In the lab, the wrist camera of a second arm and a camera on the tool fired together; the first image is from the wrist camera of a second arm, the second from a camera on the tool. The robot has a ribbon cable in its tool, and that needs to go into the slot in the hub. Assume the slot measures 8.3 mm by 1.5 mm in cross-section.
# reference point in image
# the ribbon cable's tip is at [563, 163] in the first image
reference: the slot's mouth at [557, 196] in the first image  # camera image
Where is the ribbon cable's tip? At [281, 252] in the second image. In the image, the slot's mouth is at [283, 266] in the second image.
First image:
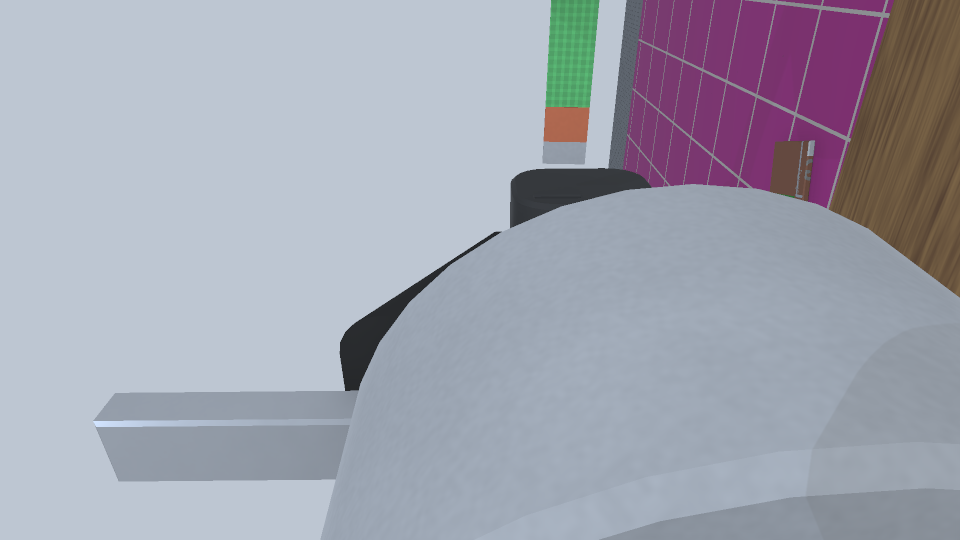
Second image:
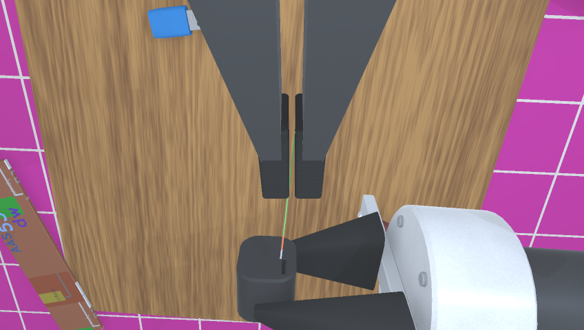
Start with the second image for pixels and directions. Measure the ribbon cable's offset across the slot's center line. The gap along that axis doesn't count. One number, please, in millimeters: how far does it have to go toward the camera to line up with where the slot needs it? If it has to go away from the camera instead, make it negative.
+0.8 mm
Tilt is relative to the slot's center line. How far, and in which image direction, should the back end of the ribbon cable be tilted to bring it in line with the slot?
3.2° to the left
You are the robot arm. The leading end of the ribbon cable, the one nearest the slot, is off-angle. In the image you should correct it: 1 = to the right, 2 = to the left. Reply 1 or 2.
1
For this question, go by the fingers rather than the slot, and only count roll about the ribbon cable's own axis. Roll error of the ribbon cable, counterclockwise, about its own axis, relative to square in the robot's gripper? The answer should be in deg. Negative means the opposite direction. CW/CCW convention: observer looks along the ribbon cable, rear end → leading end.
-3.3
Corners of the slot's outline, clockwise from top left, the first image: [534, 195], [580, 194], [581, 197], [535, 198]
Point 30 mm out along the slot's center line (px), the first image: [567, 15]
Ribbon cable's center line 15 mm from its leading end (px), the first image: [569, 76]
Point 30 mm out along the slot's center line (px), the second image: [287, 196]
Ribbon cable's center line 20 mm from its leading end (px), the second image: [286, 206]
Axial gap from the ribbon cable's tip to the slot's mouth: 5.8 mm
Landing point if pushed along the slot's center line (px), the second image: [280, 264]
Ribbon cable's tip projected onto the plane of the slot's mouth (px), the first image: [561, 194]
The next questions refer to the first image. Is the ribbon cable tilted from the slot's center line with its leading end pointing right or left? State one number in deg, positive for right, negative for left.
-0.8
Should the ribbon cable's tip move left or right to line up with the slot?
Left
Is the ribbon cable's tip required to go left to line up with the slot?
Yes
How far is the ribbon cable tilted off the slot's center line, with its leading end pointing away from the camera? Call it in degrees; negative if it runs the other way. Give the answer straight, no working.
3.1
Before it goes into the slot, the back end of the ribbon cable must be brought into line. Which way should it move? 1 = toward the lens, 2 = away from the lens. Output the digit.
2
